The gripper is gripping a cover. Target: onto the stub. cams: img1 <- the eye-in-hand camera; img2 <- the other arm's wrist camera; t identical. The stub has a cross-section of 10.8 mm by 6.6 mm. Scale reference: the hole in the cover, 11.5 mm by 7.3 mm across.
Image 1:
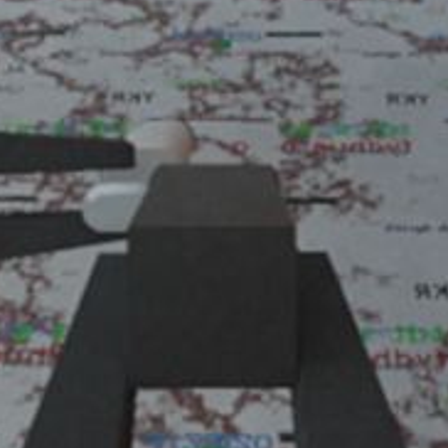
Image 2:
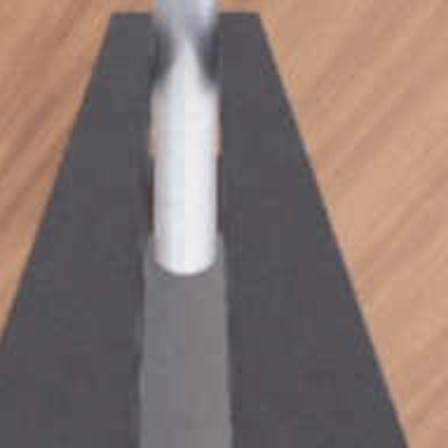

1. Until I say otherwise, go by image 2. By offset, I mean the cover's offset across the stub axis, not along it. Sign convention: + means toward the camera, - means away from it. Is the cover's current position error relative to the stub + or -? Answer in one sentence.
The error is -.
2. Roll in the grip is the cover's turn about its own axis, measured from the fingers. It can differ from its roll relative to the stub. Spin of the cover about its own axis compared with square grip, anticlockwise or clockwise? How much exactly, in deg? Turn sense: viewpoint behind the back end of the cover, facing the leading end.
0 degrees
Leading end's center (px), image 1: (214, 207)
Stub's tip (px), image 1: (120, 208)
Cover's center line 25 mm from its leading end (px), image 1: (214, 232)
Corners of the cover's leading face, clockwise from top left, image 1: (154, 164), (274, 163), (274, 250), (155, 251)
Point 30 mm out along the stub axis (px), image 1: (101, 238)
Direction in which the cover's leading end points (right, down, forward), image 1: [0.00, -0.07, 1.00]
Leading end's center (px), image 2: (182, 192)
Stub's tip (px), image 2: (185, 250)
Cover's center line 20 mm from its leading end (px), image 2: (182, 320)
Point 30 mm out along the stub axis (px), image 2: (185, 447)
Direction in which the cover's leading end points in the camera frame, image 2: [0.00, -0.91, -0.42]
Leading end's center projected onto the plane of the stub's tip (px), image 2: (182, 183)
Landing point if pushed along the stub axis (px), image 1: (214, 206)
